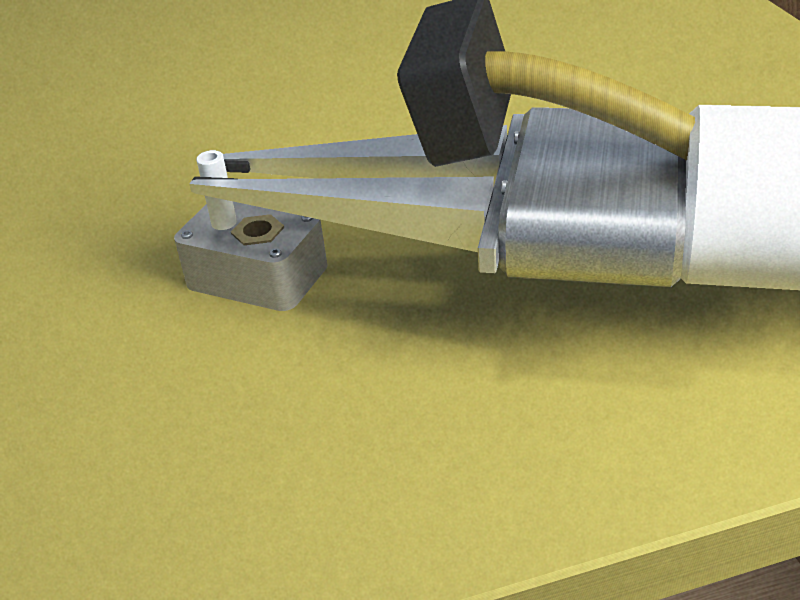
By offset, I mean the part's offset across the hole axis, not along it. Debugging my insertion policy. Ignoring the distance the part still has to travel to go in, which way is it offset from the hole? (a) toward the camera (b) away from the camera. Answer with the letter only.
a

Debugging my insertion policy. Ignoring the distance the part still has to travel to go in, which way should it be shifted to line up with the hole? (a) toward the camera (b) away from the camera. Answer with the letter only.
b

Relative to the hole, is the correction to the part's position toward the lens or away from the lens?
Away from the lens

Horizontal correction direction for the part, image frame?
right
